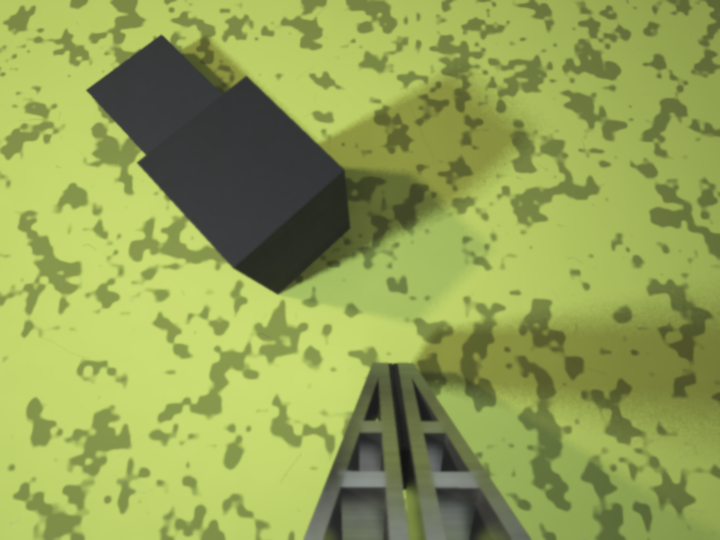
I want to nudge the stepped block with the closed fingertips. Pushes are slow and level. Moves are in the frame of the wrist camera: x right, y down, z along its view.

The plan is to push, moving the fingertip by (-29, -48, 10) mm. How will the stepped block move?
It slides along with almost no turn.
